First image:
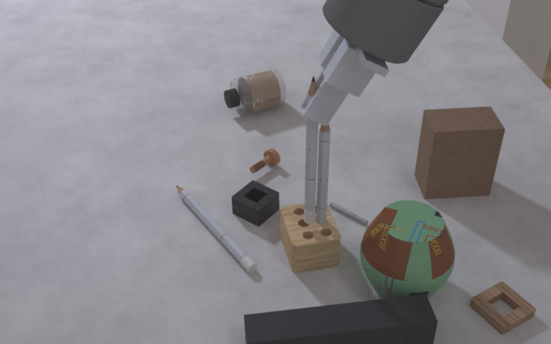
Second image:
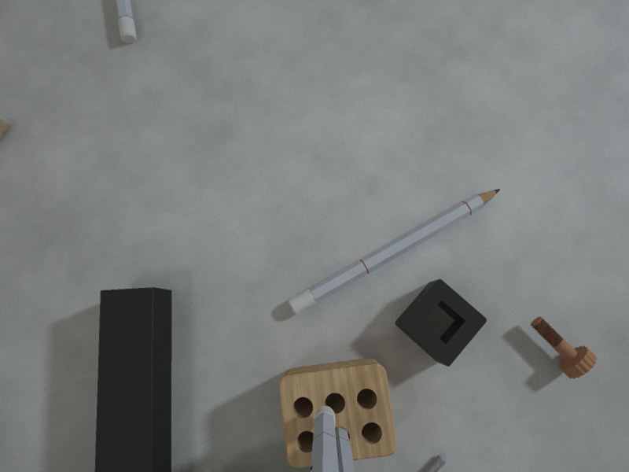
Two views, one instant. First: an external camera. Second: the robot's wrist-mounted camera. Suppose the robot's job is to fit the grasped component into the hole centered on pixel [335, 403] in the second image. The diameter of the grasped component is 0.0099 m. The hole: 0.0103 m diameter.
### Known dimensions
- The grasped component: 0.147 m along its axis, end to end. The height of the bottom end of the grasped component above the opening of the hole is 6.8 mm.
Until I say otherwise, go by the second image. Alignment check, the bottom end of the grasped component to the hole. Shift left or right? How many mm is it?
Right, 5.3 mm
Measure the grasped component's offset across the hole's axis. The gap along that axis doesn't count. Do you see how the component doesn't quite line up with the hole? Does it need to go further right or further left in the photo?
It needs to go further right.
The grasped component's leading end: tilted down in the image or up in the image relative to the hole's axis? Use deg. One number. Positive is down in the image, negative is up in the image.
0.0
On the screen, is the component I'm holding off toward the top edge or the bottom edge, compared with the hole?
bottom
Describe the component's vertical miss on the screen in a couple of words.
Too far down
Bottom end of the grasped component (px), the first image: [309, 221]
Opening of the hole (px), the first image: [303, 223]
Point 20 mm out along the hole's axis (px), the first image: [303, 206]
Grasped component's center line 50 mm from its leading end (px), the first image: [310, 177]
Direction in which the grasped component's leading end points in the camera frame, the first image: [0.01, 0.80, 0.61]
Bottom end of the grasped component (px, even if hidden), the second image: [324, 415]
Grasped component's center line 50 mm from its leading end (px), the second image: [324, 445]
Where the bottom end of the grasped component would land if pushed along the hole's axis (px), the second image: [324, 412]
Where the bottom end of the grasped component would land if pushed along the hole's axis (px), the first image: [309, 226]
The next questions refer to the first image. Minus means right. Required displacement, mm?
5.3 mm
